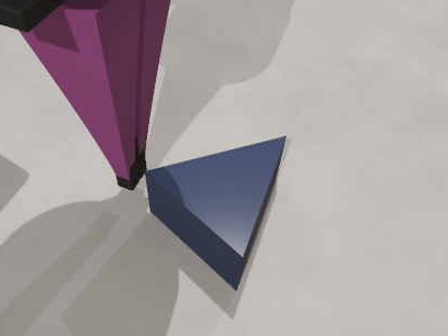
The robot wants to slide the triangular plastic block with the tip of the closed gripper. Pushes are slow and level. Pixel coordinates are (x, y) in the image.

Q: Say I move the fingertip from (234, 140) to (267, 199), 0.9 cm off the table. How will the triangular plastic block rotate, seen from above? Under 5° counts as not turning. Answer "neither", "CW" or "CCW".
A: CW
